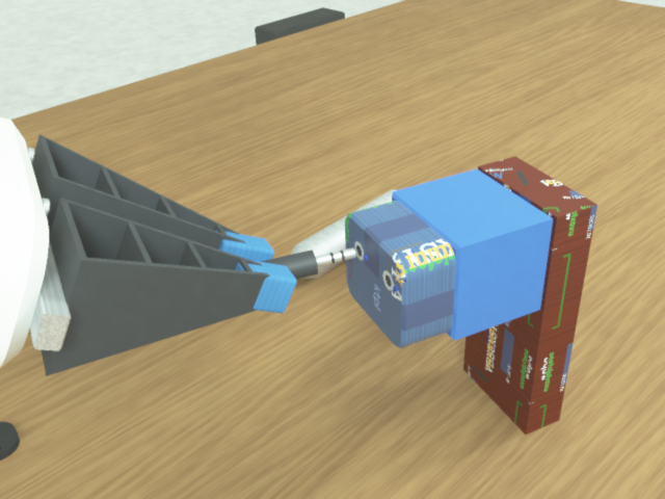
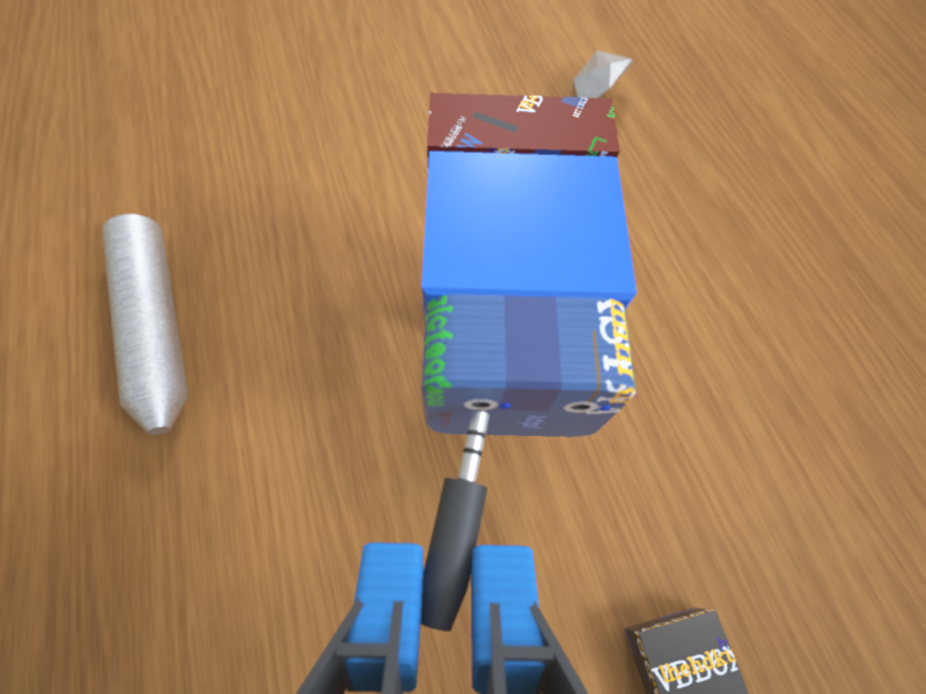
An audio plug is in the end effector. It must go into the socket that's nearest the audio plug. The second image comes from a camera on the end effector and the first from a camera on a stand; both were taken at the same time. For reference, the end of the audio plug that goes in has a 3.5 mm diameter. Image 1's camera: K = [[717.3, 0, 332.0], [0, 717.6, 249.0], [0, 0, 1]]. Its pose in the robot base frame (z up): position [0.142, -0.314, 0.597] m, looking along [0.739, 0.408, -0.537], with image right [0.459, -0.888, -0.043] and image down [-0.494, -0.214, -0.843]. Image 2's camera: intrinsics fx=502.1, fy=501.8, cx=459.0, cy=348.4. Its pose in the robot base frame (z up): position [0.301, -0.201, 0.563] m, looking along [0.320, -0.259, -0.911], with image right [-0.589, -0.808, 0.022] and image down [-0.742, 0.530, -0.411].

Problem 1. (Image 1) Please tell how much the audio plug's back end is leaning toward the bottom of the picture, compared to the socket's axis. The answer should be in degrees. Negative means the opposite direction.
-3.4

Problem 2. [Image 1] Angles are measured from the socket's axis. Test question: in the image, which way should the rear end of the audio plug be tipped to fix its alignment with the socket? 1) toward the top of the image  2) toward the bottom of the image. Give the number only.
2

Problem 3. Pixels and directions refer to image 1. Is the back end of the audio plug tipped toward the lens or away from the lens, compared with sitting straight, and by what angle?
Away from the lens, 11.5°

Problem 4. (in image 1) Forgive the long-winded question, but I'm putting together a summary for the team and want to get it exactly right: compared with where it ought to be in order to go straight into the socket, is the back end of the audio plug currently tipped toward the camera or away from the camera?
Away

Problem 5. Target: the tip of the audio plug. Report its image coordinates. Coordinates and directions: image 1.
[355, 252]

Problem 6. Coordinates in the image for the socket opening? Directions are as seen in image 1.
[359, 250]

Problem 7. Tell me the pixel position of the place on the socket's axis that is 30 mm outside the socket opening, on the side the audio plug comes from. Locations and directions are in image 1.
[275, 275]

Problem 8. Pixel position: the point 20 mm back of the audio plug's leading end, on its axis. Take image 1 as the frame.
[297, 266]

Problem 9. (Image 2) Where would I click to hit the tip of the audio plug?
[481, 411]

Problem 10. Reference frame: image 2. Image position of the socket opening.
[480, 404]

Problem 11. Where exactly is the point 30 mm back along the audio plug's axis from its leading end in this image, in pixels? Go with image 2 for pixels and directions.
[446, 574]

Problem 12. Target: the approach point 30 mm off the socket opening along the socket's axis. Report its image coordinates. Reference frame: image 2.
[480, 571]

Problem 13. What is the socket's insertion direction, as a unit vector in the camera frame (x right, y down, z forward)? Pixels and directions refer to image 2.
[0.02, -0.91, 0.41]

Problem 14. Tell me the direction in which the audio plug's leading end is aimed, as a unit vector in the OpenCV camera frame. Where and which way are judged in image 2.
[0.22, -0.91, 0.34]

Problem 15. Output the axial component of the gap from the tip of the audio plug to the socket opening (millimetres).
1.3 mm

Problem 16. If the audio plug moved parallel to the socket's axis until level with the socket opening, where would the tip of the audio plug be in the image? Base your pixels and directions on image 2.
[481, 405]

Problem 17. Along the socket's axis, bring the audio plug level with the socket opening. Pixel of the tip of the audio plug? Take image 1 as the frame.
[359, 251]
